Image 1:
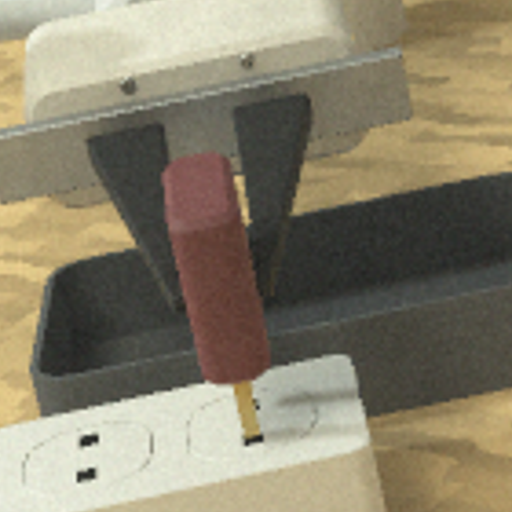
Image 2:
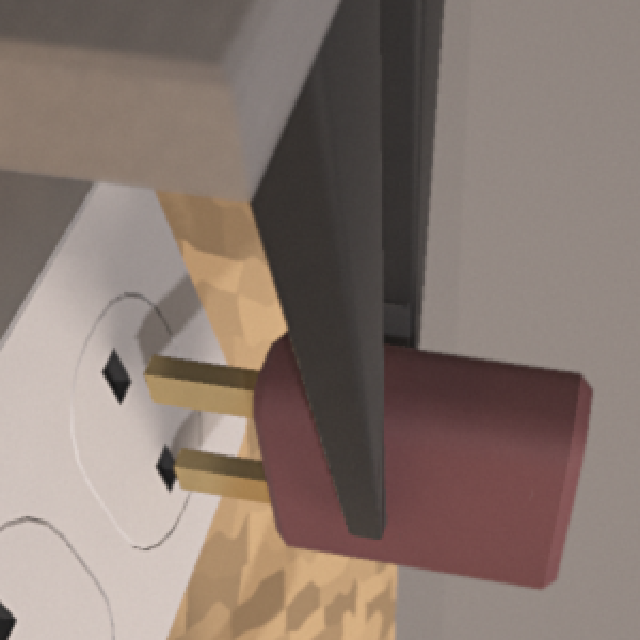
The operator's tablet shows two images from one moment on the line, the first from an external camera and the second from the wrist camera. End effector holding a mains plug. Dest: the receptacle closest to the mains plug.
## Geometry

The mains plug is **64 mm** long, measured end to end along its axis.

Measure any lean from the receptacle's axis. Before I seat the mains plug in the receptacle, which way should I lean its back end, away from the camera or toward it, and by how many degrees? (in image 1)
Away from the camera, by 9 degrees.
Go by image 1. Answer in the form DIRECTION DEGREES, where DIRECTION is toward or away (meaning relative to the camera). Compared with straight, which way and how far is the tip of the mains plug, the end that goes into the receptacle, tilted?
away 9
